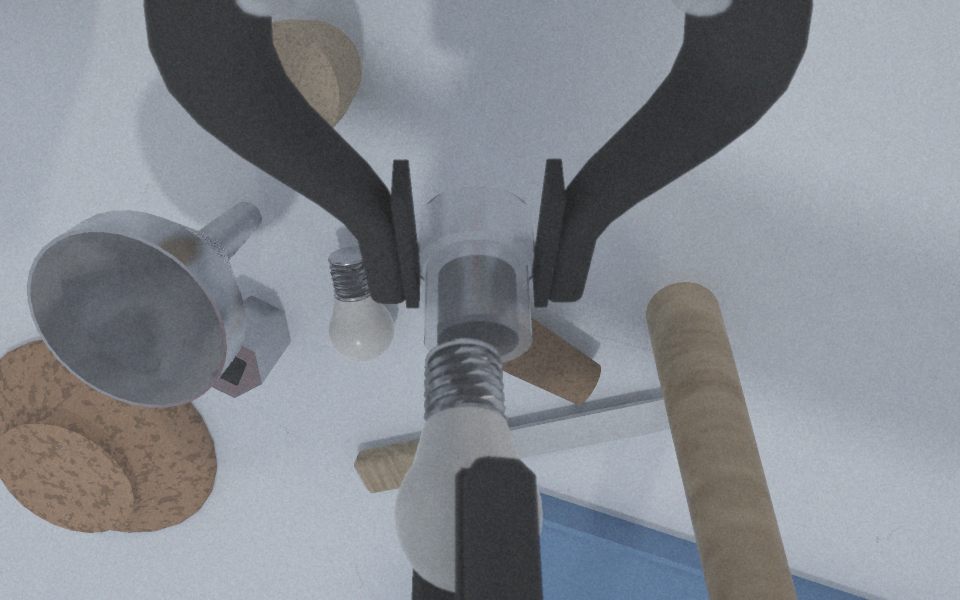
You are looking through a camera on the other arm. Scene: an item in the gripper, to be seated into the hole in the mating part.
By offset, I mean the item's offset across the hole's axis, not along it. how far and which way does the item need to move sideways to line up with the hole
2.4 mm right
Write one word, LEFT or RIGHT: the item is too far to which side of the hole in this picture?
LEFT
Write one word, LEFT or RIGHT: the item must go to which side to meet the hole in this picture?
RIGHT
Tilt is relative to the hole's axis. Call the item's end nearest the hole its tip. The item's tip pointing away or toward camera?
away
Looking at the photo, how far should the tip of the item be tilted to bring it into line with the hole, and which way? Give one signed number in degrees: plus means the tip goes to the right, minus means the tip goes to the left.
2°
